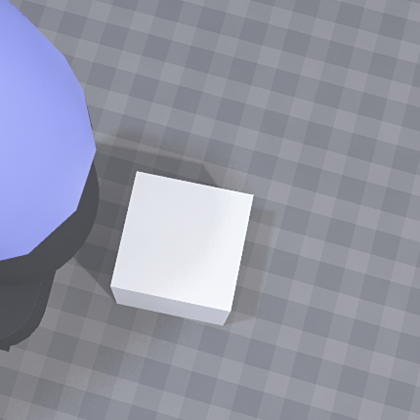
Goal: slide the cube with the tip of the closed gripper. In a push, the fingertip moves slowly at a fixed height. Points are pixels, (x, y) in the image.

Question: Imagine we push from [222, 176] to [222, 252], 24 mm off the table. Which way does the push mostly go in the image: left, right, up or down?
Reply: down

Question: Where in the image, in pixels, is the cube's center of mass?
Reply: [181, 252]

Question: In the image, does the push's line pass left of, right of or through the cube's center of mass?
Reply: Right of it

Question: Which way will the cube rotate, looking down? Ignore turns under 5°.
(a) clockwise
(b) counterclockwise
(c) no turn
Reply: a
